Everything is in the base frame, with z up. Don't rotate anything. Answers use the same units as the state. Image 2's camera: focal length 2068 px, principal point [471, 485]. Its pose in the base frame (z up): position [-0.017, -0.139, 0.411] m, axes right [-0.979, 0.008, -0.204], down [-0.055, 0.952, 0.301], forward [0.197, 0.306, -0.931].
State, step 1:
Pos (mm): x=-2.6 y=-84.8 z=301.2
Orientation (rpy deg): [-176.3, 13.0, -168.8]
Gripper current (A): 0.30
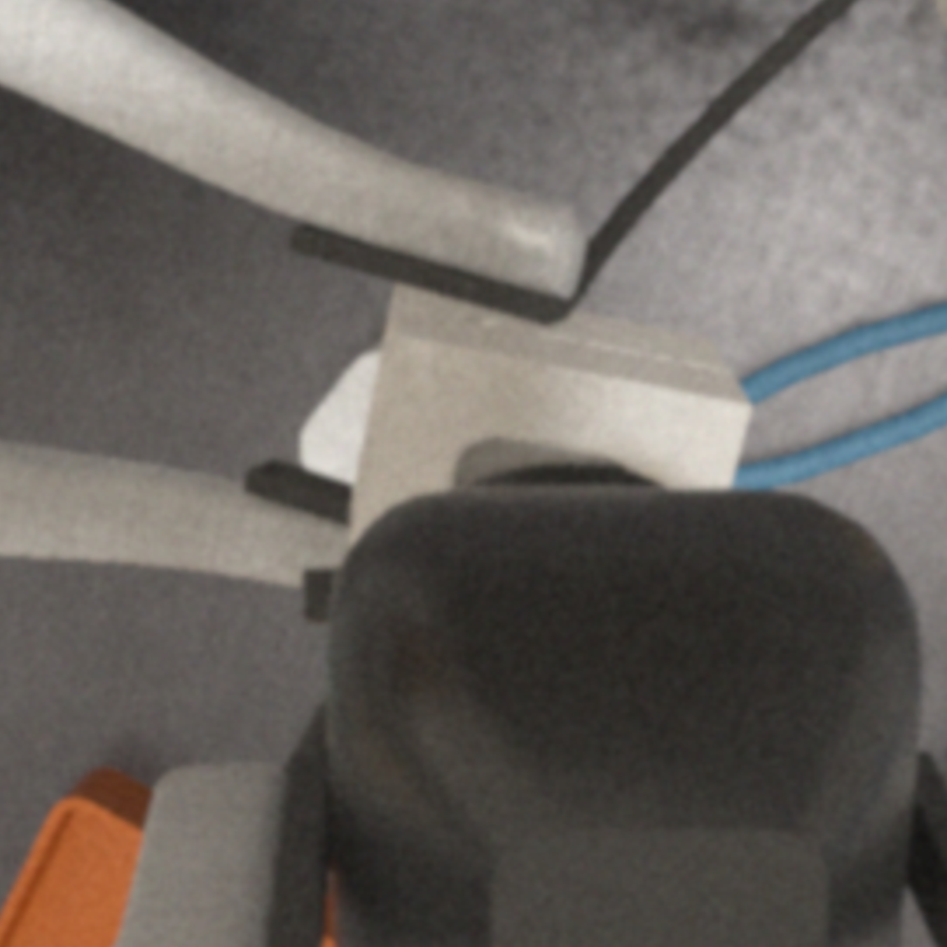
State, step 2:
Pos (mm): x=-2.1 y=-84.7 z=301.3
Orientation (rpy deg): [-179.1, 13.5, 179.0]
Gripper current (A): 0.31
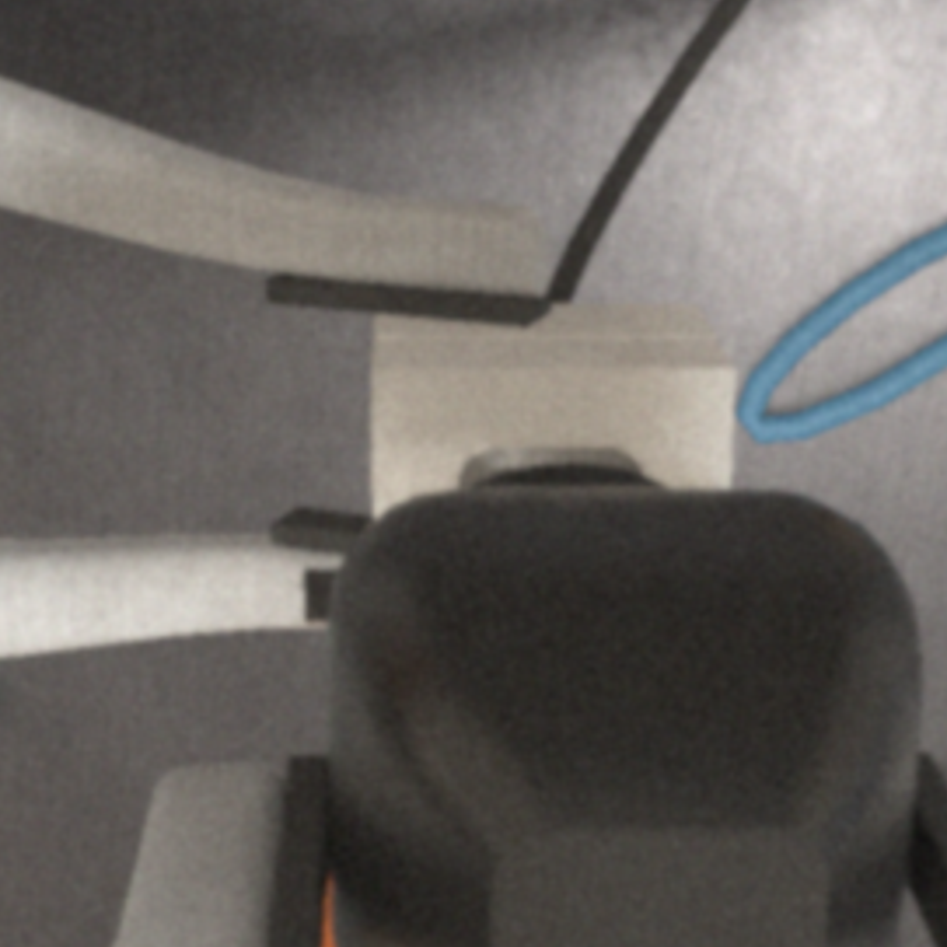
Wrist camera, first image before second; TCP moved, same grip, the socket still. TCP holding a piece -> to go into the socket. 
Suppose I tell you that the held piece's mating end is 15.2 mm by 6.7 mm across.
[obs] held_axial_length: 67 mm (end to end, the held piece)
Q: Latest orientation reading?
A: [-179.1, 13.5, 179.0]
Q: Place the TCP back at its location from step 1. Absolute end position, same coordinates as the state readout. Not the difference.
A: x=-2.6 y=-84.8 z=301.2
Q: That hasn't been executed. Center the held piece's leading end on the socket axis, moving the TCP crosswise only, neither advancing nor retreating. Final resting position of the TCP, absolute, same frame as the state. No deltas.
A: x=-2.1 y=-83.0 z=301.3
